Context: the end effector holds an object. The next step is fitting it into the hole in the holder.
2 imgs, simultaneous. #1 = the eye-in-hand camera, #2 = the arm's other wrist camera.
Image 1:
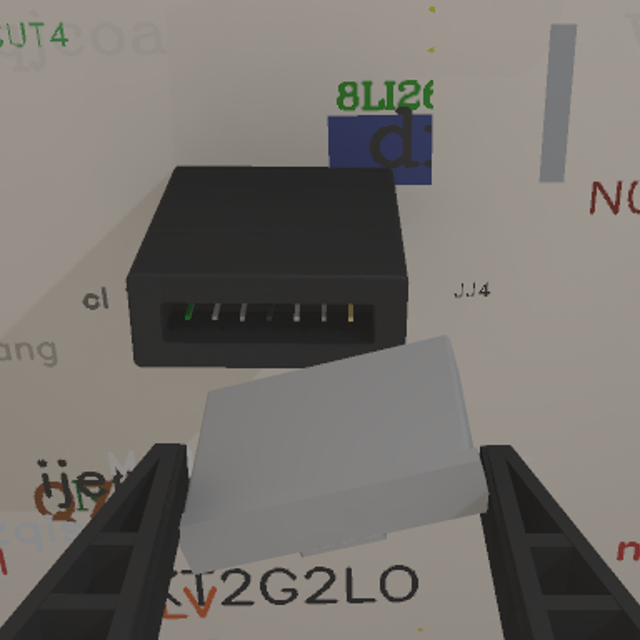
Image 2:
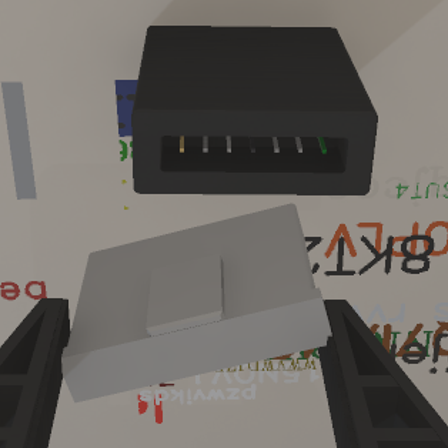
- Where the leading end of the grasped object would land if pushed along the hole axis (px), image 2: (196, 175)
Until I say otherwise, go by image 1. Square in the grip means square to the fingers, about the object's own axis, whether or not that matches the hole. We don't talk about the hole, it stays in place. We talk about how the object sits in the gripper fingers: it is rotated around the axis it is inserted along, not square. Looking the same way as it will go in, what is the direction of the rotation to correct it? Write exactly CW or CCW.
CW
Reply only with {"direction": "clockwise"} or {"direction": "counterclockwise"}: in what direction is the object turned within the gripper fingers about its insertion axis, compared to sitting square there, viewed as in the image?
{"direction": "counterclockwise"}
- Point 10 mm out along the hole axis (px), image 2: (257, 183)
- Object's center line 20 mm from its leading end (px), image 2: (195, 329)
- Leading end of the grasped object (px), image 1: (332, 382)
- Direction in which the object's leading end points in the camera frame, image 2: [-0.01, -0.38, 0.92]
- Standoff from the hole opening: 22 mm
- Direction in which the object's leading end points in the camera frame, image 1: [-0.02, -0.45, 0.89]
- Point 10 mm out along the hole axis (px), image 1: (263, 360)
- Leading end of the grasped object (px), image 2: (196, 245)
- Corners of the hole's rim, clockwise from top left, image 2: (159, 135), (349, 137), (345, 173), (159, 171)
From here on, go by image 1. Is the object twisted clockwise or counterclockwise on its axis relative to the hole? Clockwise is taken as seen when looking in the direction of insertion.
Counterclockwise
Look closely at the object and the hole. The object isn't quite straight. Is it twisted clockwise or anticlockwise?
anticlockwise
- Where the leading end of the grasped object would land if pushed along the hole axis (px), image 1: (333, 300)
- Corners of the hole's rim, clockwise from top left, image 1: (159, 302), (376, 304), (375, 344), (162, 342)
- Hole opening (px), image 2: (253, 154)
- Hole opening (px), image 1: (268, 323)
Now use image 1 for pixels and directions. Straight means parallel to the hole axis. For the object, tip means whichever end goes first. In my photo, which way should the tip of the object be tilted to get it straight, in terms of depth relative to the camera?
Away from the camera
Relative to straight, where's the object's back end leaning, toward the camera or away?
It's leaning away from the camera.
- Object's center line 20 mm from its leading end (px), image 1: (332, 491)
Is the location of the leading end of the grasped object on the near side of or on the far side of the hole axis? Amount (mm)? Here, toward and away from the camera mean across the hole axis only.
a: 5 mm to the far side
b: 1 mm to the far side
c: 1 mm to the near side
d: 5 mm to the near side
d
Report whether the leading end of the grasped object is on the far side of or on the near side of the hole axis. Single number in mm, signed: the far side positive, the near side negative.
-5
